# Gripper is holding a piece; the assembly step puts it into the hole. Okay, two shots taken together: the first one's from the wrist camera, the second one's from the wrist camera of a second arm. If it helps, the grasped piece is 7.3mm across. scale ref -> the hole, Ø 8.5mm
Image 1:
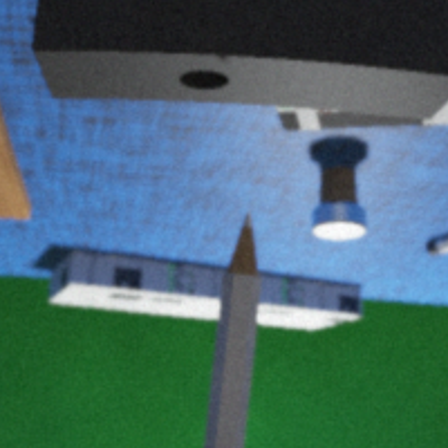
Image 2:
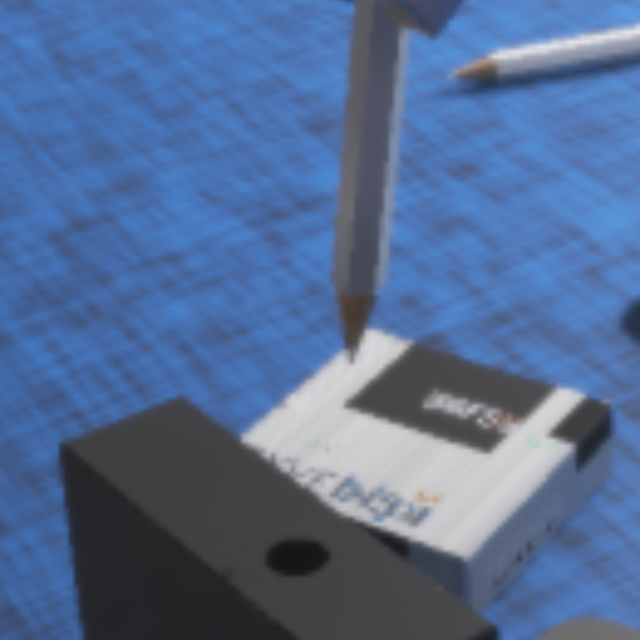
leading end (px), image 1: (248, 211)
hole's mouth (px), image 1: (204, 80)
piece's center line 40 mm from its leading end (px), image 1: (226, 427)
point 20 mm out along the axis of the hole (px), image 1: (200, 193)
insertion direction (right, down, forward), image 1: [0.03, -1.00, 0.08]
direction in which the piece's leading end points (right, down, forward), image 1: [0.11, -0.99, 0.02]
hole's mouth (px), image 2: (297, 556)
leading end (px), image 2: (351, 362)
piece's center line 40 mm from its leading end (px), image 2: (375, 86)
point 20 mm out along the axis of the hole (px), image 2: (290, 427)
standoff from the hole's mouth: 18.7 mm
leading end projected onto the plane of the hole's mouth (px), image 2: (354, 479)
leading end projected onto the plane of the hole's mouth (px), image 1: (250, 117)
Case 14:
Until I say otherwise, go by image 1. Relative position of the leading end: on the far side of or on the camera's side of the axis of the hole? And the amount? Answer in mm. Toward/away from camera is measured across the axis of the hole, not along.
far side, 17.4 mm
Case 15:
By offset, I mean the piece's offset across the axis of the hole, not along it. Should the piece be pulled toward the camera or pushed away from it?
pulled
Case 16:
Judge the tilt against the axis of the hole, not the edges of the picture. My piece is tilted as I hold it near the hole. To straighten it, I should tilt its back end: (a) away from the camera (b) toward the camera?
b
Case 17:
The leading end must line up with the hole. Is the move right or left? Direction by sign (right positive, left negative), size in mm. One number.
-8.5
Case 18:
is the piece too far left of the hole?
no
